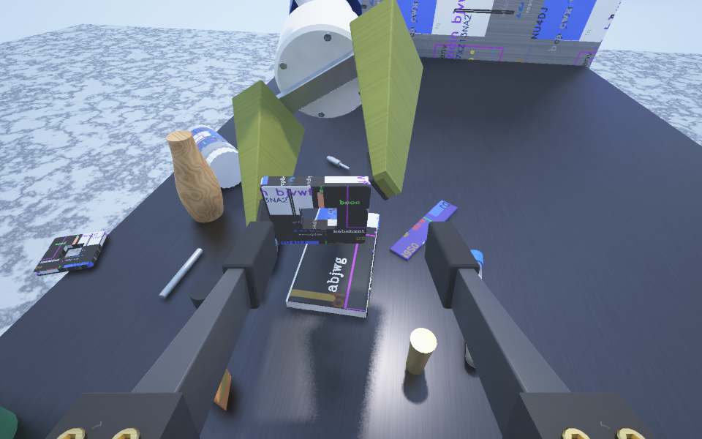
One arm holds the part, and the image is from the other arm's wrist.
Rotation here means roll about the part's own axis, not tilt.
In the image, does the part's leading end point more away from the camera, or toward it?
Toward

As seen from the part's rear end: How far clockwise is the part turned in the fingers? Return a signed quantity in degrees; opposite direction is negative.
-31.3
